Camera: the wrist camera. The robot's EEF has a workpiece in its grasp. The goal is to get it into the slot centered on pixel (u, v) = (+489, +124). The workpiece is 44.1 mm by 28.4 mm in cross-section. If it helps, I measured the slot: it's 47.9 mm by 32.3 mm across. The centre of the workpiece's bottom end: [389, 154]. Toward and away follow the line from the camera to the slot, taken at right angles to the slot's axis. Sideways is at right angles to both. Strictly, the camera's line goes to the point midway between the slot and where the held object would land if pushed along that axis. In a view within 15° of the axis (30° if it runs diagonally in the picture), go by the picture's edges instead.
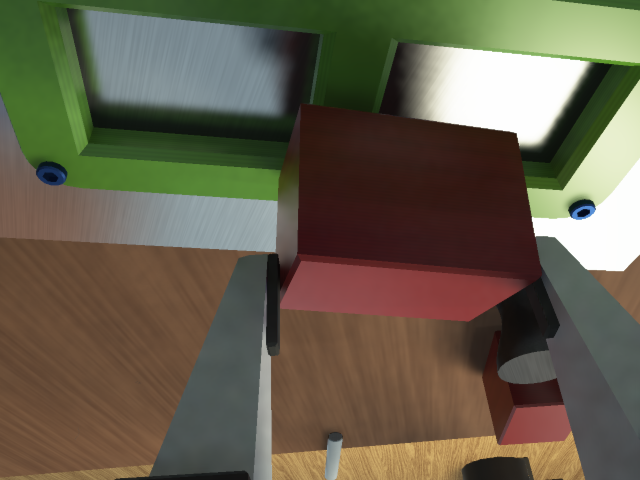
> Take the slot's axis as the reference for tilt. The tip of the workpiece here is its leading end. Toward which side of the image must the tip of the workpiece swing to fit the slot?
Left
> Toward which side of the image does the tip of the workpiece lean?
Right
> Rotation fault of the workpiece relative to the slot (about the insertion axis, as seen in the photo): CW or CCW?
CW
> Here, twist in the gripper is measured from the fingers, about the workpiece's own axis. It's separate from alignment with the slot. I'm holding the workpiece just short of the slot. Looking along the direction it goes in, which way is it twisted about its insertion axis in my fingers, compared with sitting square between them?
Clockwise
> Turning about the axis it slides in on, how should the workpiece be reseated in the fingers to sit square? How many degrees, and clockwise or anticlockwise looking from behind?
14 degrees anticlockwise
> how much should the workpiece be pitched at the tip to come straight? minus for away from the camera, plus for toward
-12°
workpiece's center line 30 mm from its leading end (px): [396, 285]
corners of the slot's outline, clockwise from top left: [399, 48], [635, 71], [558, 184], [365, 170]
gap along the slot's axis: 4 mm
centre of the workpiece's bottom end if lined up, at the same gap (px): [493, 136]
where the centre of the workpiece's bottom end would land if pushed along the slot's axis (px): [387, 143]
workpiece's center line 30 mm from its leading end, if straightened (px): [407, 267]
